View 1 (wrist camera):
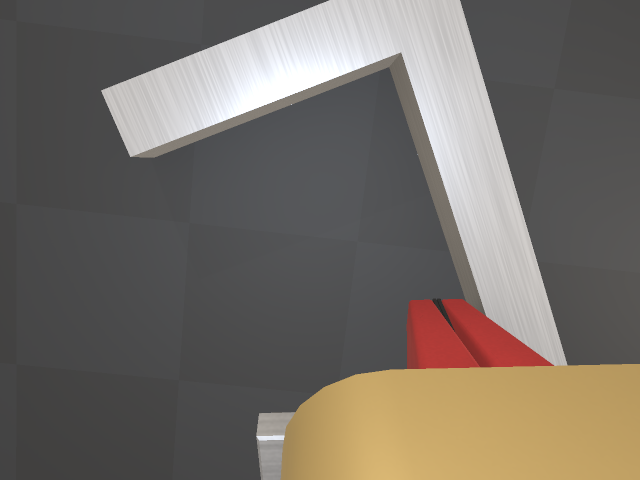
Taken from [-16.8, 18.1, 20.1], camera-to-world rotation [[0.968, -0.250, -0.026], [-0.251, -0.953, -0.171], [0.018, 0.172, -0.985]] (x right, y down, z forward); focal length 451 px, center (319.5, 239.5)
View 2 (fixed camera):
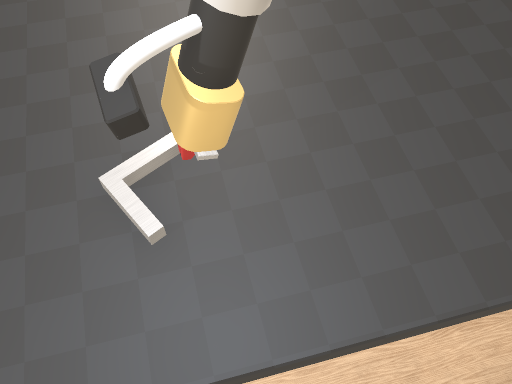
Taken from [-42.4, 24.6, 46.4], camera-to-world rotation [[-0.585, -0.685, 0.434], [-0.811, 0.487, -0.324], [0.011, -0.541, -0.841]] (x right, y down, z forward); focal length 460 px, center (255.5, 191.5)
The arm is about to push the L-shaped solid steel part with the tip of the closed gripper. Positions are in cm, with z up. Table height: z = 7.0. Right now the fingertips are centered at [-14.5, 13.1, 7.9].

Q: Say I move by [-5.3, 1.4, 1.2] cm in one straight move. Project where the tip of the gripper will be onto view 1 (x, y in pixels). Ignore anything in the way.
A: [233, 326]

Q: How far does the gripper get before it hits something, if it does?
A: All the way

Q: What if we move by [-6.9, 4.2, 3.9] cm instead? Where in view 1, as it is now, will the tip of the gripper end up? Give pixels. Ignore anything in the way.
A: [81, 265]

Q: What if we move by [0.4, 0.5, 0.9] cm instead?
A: [454, 300]
